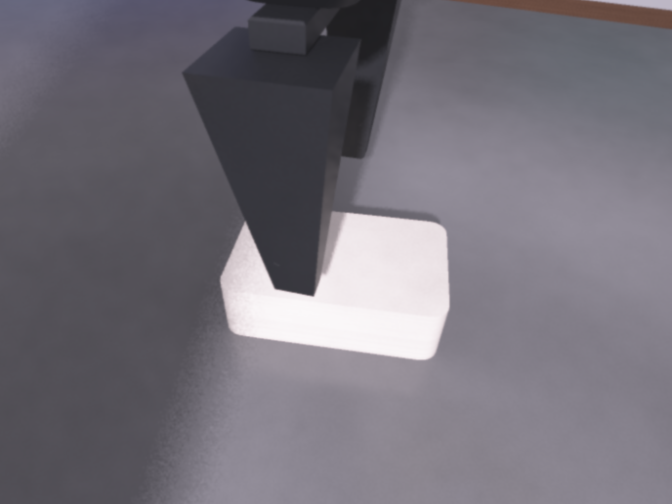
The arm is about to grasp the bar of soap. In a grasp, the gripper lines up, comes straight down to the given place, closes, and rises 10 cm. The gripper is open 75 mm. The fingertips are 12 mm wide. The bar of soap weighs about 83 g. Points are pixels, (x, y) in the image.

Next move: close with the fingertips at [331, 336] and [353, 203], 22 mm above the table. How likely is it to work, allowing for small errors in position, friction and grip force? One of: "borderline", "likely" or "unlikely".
borderline
